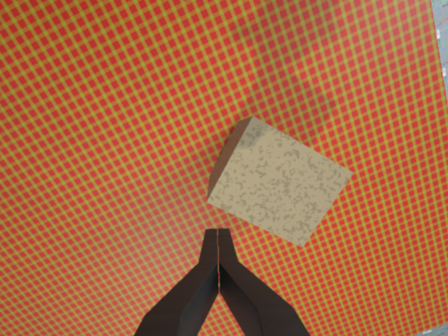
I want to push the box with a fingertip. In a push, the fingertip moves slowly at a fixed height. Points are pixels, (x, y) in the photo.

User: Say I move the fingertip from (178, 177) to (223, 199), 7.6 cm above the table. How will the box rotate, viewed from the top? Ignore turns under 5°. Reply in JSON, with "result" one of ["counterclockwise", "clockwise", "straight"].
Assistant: {"result": "counterclockwise"}
